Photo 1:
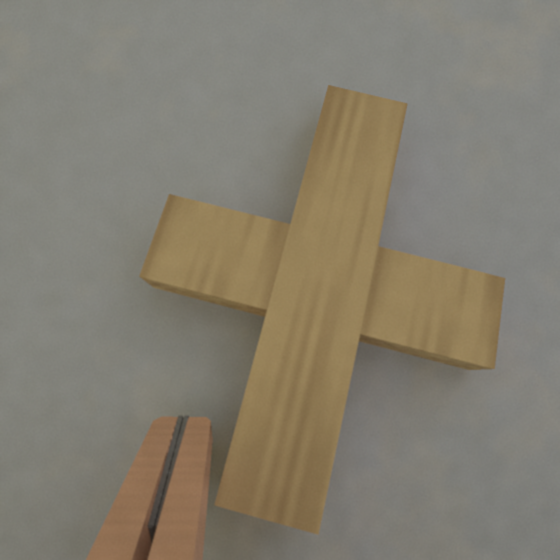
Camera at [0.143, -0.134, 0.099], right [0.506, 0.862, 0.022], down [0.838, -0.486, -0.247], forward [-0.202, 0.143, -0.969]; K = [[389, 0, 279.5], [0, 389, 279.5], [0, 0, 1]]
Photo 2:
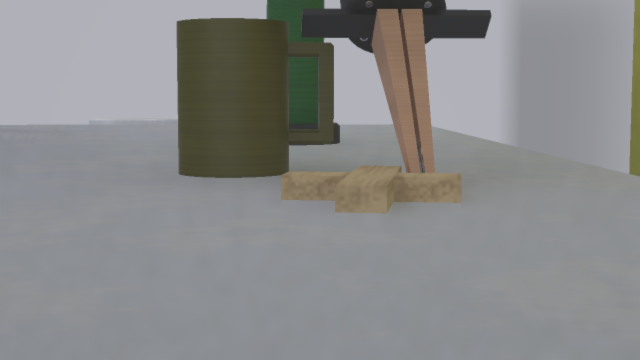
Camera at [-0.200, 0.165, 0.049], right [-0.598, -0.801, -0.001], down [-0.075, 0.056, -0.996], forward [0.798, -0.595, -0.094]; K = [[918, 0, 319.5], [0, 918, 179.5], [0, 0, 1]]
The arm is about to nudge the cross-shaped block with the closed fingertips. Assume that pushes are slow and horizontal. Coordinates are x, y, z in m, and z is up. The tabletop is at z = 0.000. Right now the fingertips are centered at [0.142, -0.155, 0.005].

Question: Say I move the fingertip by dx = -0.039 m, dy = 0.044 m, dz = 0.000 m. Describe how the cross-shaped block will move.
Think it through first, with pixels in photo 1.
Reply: The push goes from [184, 424] to [269, 197].
In photo 1, it goes mostly up.
The center of mass is at [321, 283].
The push's line passes left of the center of mass.
Pushing up, left of the center of mass, turns it clockwise.
Answer: It slides, and turns clockwise by about 30° (seen from above).
